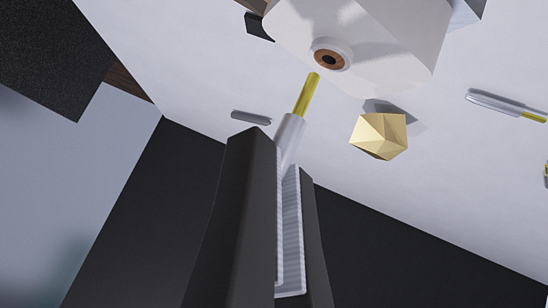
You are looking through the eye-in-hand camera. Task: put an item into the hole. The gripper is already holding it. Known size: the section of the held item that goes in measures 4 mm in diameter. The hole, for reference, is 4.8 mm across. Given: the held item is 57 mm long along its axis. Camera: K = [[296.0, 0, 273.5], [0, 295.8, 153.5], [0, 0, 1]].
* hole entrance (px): (328, 59)
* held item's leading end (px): (314, 74)
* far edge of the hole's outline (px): (327, 63)
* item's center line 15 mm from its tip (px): (298, 112)
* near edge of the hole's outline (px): (330, 55)
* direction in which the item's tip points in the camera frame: [0.38, -0.86, 0.33]
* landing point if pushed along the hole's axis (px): (320, 60)
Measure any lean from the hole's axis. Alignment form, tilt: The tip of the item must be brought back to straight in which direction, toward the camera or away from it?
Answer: The tip must be brought back 7° toward the camera.
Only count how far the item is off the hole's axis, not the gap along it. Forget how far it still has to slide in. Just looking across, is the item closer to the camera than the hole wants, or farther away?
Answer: farther away
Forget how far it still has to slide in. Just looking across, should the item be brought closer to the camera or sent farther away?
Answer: closer
